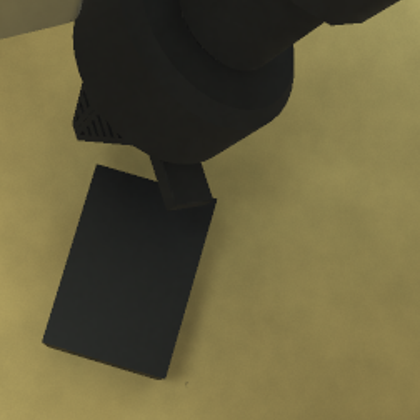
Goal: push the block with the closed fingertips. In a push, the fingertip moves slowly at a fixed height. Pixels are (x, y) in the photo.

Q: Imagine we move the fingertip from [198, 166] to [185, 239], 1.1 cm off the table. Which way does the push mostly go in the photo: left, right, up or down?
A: down

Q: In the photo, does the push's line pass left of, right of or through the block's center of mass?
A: Right of it

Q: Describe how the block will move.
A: It slides, and turns clockwise by about 20° (seen from above).
